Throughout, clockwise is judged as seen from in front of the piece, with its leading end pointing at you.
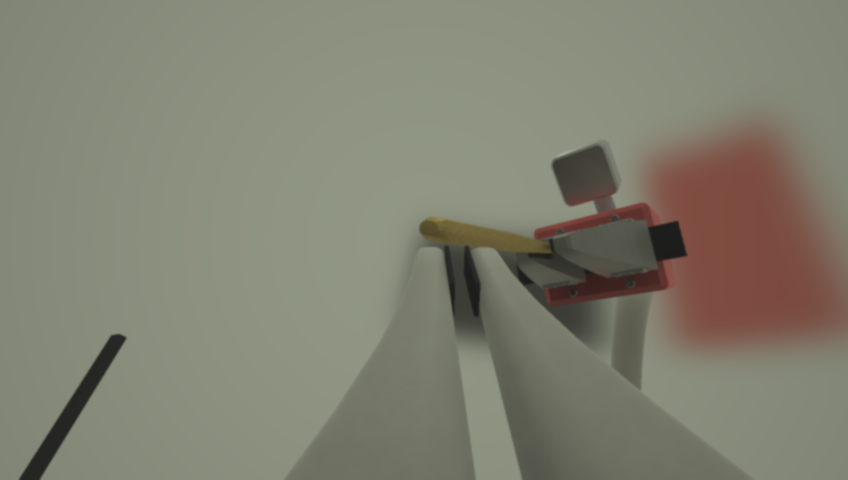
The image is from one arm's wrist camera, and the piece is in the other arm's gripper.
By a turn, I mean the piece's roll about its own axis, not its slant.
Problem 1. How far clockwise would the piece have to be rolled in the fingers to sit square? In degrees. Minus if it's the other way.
-21
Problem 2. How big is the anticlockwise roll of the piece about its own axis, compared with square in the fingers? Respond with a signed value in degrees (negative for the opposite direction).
-21
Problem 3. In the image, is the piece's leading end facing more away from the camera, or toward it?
toward
